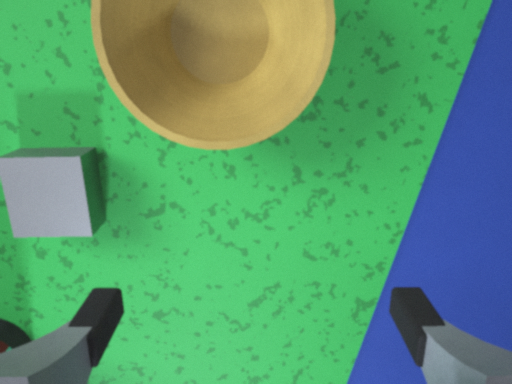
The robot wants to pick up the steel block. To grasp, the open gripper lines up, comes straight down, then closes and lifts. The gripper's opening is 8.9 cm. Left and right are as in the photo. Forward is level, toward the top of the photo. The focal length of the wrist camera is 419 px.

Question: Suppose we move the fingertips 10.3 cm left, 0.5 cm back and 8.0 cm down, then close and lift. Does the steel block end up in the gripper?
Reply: Yes
